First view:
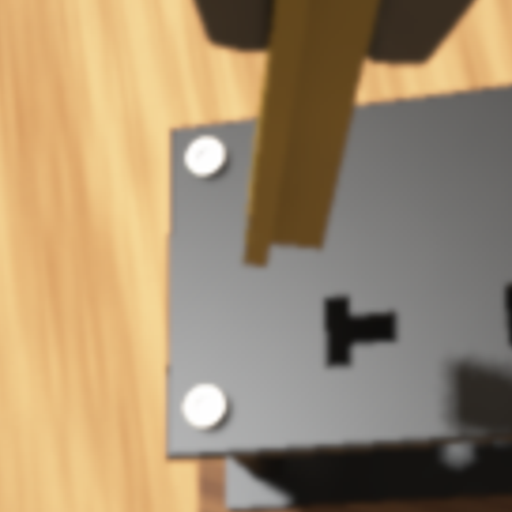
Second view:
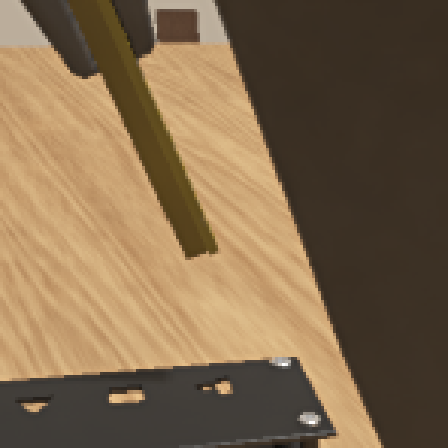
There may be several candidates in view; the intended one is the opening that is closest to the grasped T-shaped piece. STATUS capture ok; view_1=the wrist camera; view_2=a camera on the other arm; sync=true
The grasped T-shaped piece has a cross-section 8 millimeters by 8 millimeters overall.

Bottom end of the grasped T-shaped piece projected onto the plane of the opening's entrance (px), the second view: (212, 384)
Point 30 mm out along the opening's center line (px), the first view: (292, 236)
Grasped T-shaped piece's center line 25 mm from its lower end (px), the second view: (155, 147)
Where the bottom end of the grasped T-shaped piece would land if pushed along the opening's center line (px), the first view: (361, 337)
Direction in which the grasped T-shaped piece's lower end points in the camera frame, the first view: [0.04, 0.52, 0.85]
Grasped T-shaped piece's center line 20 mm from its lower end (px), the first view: (298, 153)
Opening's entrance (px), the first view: (360, 329)
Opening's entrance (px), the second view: (213, 386)
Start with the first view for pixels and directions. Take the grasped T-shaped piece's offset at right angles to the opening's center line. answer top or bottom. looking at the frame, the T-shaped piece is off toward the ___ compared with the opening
bottom
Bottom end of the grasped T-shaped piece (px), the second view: (202, 252)
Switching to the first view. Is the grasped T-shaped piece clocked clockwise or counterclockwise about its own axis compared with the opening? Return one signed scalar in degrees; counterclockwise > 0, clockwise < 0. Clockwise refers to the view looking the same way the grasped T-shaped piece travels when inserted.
-5
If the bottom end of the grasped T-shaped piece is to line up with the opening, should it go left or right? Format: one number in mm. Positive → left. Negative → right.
+0.1
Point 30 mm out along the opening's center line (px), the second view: (204, 269)
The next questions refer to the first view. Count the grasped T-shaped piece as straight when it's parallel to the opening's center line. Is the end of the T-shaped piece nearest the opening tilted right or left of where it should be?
left
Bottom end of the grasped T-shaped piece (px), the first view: (284, 233)
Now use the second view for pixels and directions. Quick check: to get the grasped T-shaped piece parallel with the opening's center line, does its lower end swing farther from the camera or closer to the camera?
Closer
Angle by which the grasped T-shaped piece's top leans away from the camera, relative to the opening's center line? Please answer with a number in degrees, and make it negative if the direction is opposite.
-2
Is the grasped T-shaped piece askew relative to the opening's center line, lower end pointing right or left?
Right
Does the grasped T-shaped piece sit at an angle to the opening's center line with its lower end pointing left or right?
Right
